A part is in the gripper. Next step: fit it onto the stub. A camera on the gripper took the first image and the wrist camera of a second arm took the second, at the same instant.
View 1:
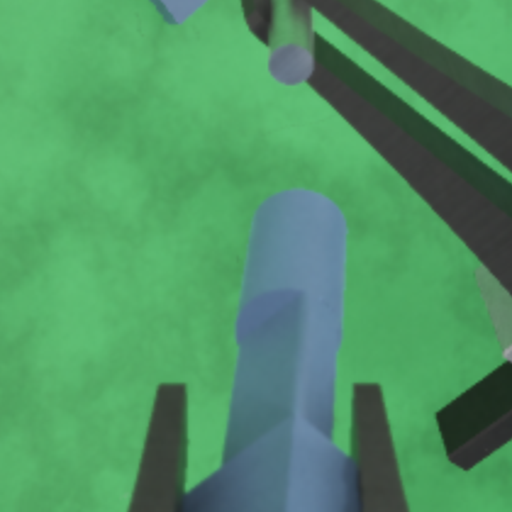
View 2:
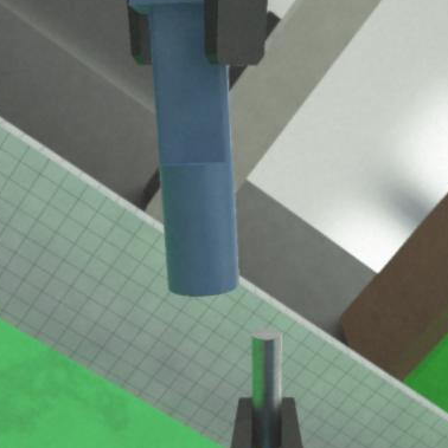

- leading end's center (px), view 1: [299, 228]
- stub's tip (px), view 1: [290, 64]
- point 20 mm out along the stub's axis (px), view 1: [289, 148]
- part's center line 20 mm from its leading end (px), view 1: [288, 336]
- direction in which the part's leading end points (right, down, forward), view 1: [0.04, -0.44, 0.89]
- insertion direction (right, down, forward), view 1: [-0.01, -0.45, 0.89]
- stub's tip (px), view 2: [266, 333]
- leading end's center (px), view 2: [203, 287]
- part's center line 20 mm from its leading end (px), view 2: [196, 158]
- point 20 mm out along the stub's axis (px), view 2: [266, 223]
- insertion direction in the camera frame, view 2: [0.00, 0.97, 0.25]
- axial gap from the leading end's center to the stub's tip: 12.3 mm
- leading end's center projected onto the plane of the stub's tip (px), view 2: [205, 360]
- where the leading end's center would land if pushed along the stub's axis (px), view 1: [299, 174]
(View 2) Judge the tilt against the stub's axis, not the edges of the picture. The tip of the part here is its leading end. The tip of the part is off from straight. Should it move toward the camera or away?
away
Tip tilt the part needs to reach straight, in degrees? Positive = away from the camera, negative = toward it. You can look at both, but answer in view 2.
+2°
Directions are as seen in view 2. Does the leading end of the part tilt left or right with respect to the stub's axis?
right
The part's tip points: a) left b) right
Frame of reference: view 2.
b
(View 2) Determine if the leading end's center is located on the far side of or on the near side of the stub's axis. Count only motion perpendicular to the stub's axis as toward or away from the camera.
near side
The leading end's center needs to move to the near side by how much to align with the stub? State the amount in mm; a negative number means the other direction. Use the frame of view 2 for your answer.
-11.0
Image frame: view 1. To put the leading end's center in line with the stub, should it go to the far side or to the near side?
near side
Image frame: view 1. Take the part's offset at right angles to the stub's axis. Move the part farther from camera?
No
